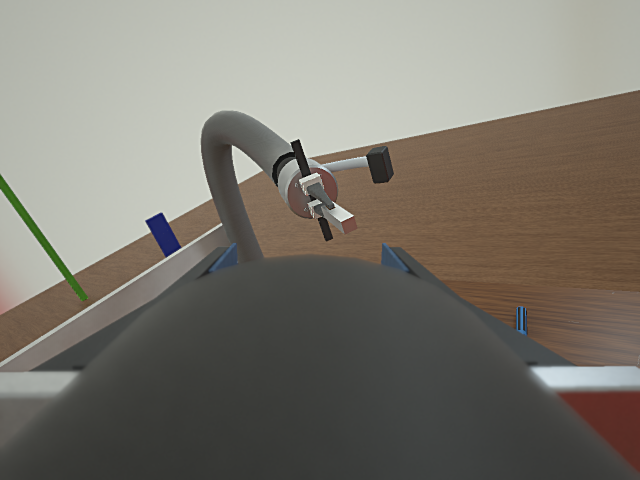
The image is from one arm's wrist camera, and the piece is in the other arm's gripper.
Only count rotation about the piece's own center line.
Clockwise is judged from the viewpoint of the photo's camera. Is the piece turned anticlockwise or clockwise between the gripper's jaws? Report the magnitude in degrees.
0.0°
